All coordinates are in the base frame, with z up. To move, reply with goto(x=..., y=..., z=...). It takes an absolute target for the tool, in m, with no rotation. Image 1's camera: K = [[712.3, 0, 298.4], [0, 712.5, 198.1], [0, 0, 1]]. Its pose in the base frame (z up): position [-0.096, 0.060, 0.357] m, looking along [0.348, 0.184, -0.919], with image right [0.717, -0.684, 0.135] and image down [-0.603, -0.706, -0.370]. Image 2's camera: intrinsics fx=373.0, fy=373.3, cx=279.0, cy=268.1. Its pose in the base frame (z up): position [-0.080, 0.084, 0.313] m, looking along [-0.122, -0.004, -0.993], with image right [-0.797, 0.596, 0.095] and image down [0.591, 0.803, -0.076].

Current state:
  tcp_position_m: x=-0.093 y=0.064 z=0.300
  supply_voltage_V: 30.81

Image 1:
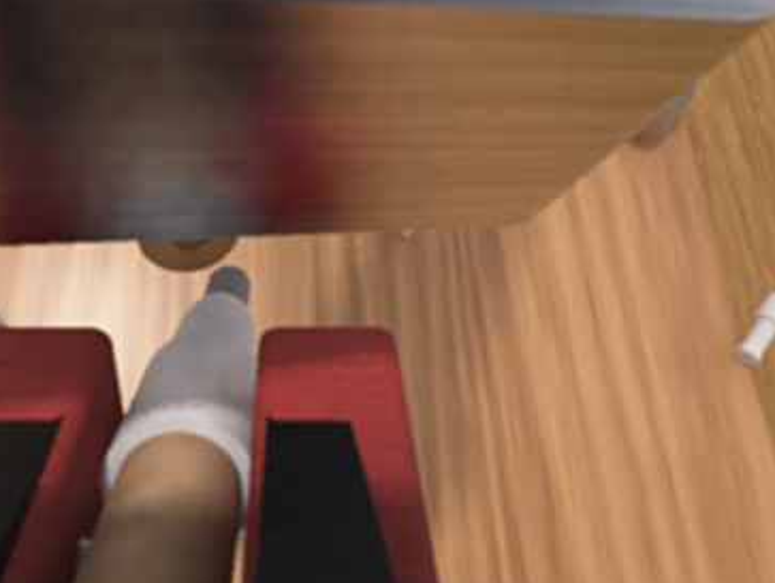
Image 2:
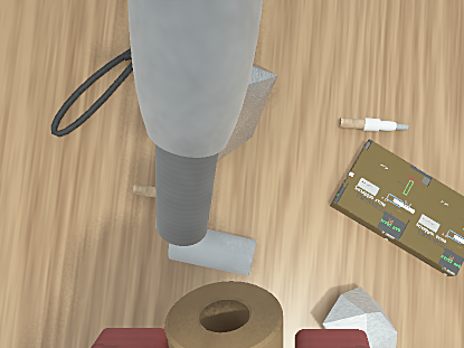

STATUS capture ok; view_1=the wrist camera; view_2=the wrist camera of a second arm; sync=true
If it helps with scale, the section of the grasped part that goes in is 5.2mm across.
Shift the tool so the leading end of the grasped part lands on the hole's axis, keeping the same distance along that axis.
goto(x=-0.095, y=0.067, z=0.301)
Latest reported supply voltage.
30.81 V
